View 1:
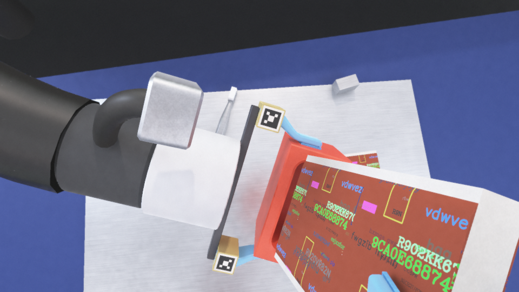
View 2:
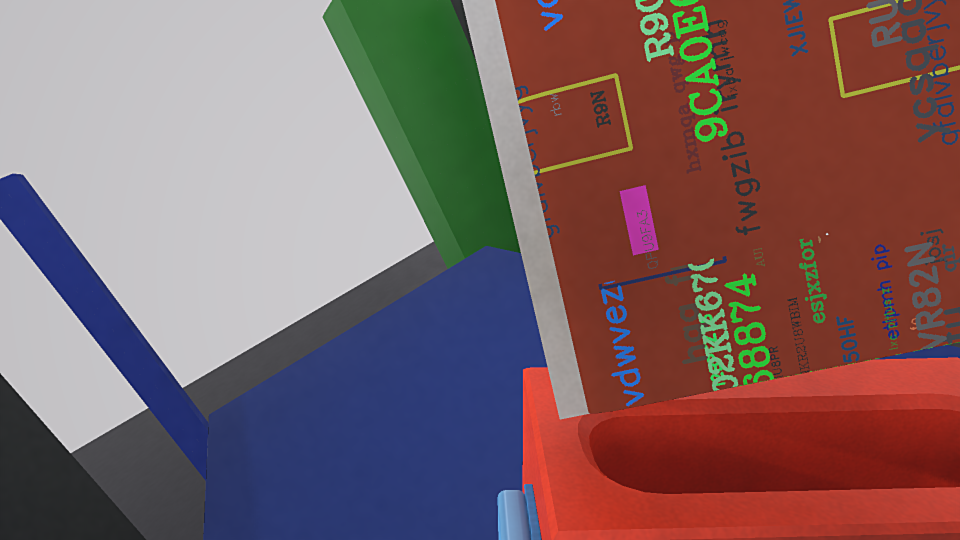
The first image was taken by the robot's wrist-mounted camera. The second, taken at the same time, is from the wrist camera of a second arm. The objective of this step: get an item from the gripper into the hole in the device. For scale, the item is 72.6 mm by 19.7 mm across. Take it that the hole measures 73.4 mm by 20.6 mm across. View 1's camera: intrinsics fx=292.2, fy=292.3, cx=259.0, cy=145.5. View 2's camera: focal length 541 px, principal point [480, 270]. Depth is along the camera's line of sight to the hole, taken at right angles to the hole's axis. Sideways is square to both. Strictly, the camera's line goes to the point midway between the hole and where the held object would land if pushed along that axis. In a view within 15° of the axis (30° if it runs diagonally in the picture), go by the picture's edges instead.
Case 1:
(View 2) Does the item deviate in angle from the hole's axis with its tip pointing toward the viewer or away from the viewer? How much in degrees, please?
Toward, 3 deg

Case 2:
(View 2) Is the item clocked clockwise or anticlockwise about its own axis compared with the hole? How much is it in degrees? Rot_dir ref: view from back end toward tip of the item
Clockwise, 3 deg

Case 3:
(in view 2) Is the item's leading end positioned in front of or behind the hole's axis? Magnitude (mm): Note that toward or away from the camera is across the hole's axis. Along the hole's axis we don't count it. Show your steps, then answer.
View 2: tip at [785, 350], hole at [814, 437]
View 1: tip at [302, 209], hole at [296, 209]
Let g be the gap along the axis, d the offset away from view 2's camera, and s the offset to the right in view 2
s ≈ -6.1 mm
In view 2 it looks 11.5 mm out along the axis: 0.86 g + 0.51 d + 0.02 s = 11.5
In view 1 it looks 0.7 mm out along the axis: 0.41 g + 0.83 d + 0.37 s = 0.7
Solving: g = 16.1 mm, d = -4.4 mm
Answer: In front, 4.4 mm

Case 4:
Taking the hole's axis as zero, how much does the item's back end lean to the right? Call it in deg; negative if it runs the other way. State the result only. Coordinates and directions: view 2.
-17

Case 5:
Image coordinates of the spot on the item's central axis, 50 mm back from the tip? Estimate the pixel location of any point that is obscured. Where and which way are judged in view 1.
[339, 234]

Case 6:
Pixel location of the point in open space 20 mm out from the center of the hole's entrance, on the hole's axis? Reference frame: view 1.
[299, 222]

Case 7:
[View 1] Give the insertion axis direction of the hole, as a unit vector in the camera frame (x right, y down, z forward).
[0.02, -0.19, 0.98]

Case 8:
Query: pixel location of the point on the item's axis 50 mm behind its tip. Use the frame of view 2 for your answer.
[725, 24]

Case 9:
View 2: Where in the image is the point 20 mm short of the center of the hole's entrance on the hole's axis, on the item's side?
[837, 326]

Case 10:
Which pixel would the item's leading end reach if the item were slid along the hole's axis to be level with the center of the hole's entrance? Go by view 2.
[770, 438]

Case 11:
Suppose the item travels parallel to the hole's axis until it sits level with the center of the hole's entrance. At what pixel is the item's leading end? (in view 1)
[299, 200]

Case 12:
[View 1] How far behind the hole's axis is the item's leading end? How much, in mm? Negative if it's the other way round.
-6.3

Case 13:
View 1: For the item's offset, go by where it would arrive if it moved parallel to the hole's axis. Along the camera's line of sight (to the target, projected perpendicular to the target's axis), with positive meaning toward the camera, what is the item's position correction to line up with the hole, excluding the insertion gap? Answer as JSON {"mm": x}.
{"mm": -6.3}

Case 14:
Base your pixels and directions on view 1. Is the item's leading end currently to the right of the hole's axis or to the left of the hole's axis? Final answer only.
Right

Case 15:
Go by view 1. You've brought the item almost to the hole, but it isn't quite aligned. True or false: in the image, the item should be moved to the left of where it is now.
True
